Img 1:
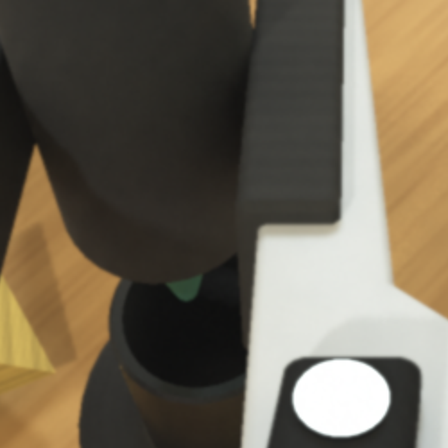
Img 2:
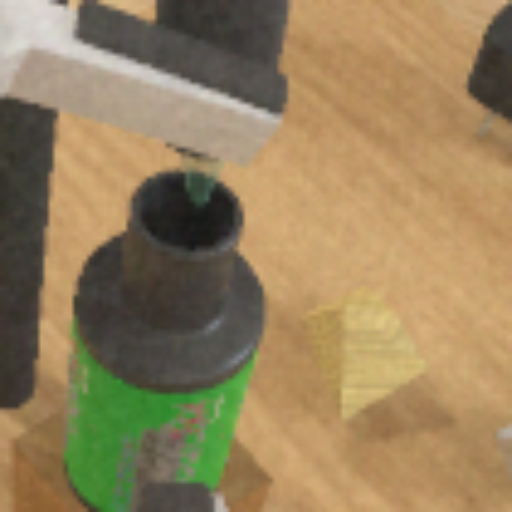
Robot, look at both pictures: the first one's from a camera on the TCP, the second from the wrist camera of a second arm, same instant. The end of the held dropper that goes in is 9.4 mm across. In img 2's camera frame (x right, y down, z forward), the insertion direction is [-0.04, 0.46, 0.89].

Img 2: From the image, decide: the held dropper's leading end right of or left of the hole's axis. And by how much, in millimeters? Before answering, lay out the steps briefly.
Leading end at (197, 200), hole at (187, 210)
Gap along the axis ≈ 1.1 mm
Pushed straight in, it lands at (197, 205)
Its miss has a component of 8.8 px right
Scale that way ≈ 6.89 px/mm
Offset = 8.8 / 6.89 = 1.3 mm
Answer: 1.3 mm right
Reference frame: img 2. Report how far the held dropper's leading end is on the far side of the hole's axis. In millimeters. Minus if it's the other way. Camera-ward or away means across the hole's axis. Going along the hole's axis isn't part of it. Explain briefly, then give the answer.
Img 2: leading end at (197, 200), hole at (187, 210)
Img 1: leading end at (186, 290), hole at (202, 310)
Let g be the gap along the axis, d the offset away from img 2's camera, and s the offset to the right in img 2
s ≈ 1.3 mm
In img 2 it looks 1.8 mm out along the axis: 0.64 g + 0.77 d = 1.8
In img 1 it looks -0.8 mm across the axis (right is positive): -0.93 d + 0.37 s = -0.8
Solving: g = 1.2 mm, d = 1.4 mm
Answer: 1.4
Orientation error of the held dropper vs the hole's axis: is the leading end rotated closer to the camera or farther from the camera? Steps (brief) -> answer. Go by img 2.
If it were straight, the held dropper would be seen about 40° from end-on
It's seen about 37° from end-on
Its tail end leans 40 - 37 = 3° closer to the camera, so its leading end points farther from the camera
Answer: Farther
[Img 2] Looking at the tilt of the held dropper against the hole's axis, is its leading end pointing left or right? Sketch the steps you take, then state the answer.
Leading end at (197, 200)
30 mm back along its center line: (215, 59)
If it were straight, that would be at (224, 52)
The difference has a component of 7.5 px left
At about 7.88 px/mm, that's 7.5 / 7.88 = 1.0 mm
Its tail end leans asin(1.0 / 30) = 2° that way, so its leading end points right
Answer: Right
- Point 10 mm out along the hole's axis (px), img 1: (186, 257)
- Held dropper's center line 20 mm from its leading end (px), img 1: (163, 183)
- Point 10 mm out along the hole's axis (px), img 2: (194, 165)
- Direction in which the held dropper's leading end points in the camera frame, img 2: [0.01, 0.42, 0.91]
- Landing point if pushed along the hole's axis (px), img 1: (188, 296)
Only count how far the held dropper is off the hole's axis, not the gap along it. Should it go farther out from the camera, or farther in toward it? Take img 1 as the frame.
Farther in toward the camera, 1.7 mm.
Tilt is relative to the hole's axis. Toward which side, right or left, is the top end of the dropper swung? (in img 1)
right
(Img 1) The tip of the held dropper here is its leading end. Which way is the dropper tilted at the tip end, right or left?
Left
